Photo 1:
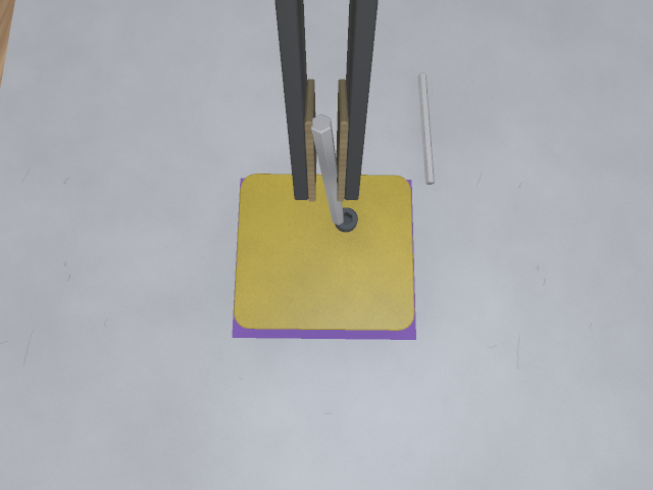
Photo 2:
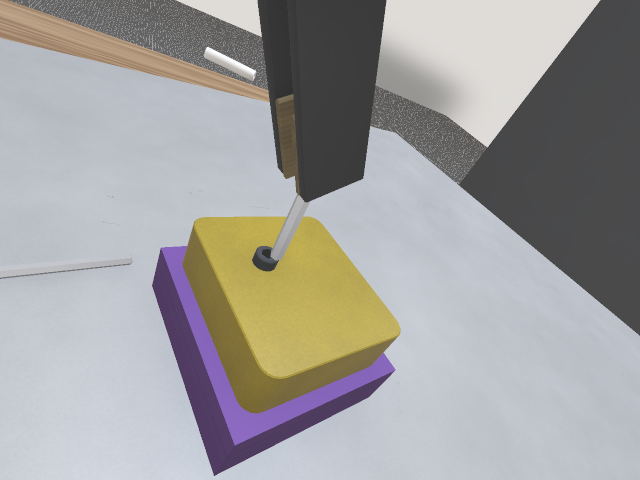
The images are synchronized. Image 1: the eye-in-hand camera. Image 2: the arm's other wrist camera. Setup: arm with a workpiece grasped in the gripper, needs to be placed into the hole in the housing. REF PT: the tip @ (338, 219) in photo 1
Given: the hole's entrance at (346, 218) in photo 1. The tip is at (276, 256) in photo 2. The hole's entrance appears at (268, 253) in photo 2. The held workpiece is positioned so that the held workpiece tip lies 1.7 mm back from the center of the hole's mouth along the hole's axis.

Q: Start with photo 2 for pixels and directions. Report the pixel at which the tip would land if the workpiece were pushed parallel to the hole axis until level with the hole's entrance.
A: (274, 259)
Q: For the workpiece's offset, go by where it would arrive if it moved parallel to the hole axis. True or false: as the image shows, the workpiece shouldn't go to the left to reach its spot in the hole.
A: False
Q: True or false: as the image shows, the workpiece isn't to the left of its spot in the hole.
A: True
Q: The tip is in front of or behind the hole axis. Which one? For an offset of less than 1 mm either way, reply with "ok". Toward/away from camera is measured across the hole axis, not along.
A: in front
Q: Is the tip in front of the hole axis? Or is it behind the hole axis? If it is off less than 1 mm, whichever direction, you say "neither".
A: in front
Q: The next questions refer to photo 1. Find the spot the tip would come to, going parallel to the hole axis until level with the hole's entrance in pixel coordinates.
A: (337, 220)
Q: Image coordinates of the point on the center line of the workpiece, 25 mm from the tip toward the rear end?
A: (333, 191)
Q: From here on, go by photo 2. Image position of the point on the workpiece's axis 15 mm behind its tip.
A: (290, 225)
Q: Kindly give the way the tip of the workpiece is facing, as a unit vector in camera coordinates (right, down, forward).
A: [-0.38, 0.66, 0.65]
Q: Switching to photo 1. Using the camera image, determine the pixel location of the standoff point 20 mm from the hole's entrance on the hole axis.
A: (349, 203)
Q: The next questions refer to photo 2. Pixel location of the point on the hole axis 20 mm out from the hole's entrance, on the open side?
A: (290, 207)
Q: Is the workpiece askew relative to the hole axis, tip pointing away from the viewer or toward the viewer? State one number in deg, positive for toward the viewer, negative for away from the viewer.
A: -8
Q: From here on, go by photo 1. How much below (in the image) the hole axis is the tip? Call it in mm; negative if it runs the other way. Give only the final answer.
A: 1
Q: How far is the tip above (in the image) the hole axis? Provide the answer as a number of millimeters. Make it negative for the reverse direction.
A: -1
